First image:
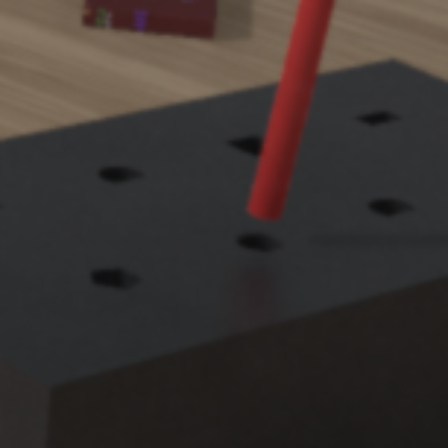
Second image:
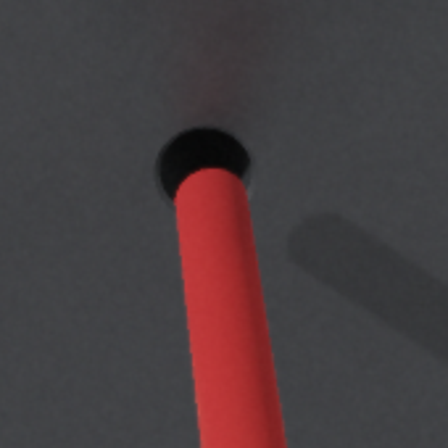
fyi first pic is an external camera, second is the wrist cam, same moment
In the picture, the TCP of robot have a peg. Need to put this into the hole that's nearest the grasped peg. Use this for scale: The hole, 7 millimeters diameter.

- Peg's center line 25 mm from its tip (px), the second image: [238, 400]
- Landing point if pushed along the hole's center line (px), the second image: [211, 173]
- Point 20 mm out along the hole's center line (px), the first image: [273, 122]
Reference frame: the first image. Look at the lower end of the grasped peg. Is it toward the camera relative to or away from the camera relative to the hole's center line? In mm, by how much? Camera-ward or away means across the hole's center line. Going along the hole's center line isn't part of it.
0 mm
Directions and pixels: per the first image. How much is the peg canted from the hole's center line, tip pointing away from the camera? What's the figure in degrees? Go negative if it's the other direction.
0.6
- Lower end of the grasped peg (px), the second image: [211, 200]
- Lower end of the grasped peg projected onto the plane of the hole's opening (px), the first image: [261, 241]
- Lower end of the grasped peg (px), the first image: [264, 213]
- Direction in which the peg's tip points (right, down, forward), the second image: [-0.07, -0.34, 0.94]
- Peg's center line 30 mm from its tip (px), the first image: [308, 35]
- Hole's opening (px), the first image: [259, 241]
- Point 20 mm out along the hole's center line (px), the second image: [206, 296]
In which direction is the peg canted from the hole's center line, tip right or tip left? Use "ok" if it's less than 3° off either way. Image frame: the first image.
Left
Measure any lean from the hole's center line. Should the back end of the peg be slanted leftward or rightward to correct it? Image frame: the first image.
It should be slanted leftward.
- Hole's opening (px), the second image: [205, 173]
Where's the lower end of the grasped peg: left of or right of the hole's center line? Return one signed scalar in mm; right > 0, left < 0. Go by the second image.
0
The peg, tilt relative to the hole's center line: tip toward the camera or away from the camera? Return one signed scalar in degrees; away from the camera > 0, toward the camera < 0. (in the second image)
-5.9
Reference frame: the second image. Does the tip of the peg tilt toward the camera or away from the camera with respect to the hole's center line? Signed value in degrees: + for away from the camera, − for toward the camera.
-5.9
